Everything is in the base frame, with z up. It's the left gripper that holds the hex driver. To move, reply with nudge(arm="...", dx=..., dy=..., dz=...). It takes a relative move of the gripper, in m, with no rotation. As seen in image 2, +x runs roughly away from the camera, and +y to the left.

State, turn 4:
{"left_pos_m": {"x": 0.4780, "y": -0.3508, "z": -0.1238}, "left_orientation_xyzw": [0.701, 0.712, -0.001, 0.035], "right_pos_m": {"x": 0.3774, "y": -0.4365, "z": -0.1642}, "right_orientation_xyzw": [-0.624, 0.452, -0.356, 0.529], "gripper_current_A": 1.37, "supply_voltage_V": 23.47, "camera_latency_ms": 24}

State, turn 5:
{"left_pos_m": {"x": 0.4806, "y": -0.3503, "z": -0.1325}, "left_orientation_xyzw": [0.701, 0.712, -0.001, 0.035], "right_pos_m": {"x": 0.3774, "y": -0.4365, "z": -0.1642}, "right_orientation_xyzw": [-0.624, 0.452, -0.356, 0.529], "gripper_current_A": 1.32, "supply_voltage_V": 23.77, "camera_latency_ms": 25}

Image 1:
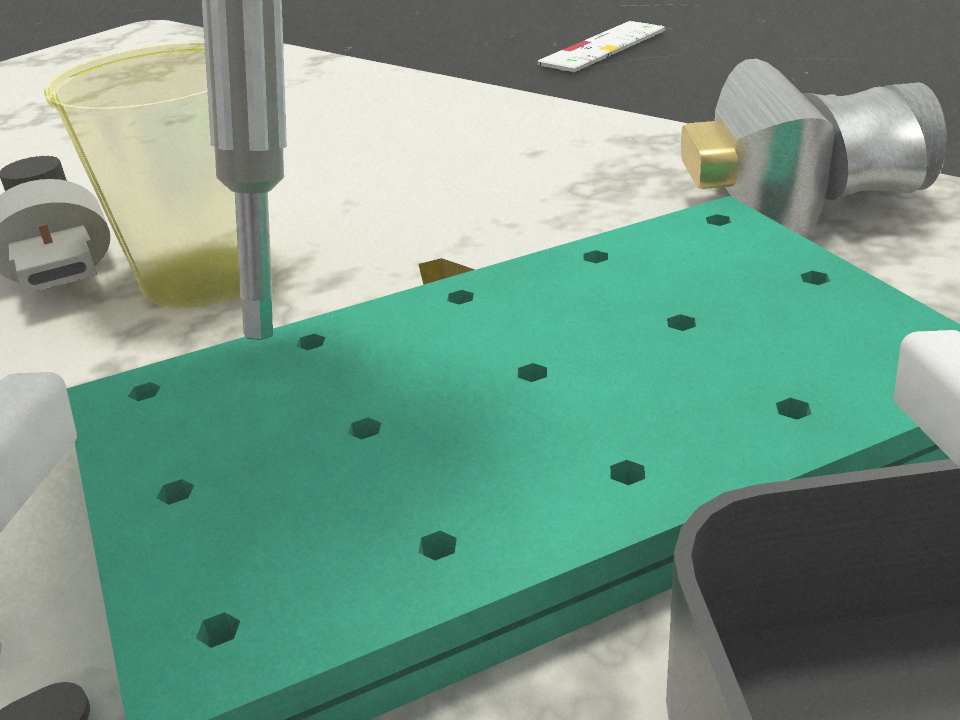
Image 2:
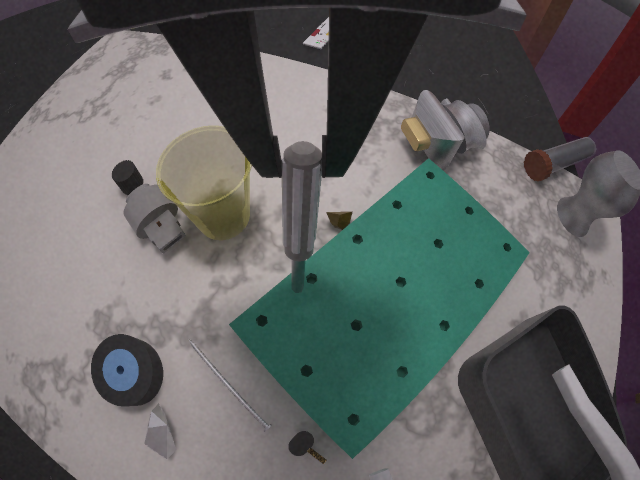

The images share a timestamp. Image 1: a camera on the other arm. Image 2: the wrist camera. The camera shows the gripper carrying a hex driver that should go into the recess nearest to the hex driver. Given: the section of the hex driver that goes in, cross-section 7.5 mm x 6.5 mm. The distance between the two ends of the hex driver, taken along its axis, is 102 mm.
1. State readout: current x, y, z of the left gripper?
{"x": 0.4806, "y": -0.3503, "z": -0.1325}
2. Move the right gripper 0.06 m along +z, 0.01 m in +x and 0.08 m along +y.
nudge(arm="right", dx=0.0100, dy=0.0800, dz=0.0600)
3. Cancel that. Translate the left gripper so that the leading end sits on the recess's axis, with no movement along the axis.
nudge(arm="left", dx=0.0088, dy=-0.0087, dz=0.0000)
